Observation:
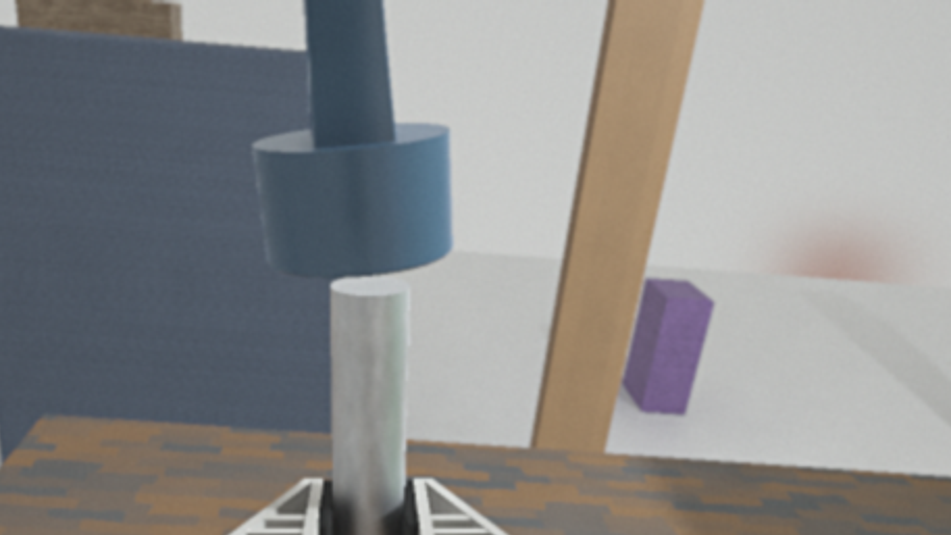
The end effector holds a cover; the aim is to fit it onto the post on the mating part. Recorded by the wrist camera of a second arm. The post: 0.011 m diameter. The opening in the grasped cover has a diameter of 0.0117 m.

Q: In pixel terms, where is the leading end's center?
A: (360, 254)
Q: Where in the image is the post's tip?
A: (370, 285)
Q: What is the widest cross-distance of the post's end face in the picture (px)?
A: 79
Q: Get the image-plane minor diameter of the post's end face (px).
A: 20
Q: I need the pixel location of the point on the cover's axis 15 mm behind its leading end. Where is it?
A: (347, 93)
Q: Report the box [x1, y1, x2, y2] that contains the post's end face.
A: [330, 276, 410, 295]
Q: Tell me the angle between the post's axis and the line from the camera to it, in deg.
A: 76
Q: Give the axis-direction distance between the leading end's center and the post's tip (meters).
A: 0.0105
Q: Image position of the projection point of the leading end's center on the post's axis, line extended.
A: (370, 205)
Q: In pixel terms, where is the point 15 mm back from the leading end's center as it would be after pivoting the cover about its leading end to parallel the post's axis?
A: (360, 92)
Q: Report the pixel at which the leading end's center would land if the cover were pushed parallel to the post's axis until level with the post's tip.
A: (359, 353)
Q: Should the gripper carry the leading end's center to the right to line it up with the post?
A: Yes
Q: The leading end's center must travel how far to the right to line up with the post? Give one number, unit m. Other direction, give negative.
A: 0.0012
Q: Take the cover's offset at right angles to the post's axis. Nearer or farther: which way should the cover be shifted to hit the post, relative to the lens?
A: Farther
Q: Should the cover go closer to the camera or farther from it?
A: Farther
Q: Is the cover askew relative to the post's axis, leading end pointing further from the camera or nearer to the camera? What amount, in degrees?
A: 1° further
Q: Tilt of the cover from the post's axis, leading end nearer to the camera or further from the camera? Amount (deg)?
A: 1° further
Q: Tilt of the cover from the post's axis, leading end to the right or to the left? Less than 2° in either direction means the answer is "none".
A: Right
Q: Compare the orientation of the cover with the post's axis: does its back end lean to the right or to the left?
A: Left
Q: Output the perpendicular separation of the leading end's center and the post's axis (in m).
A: 0.0299
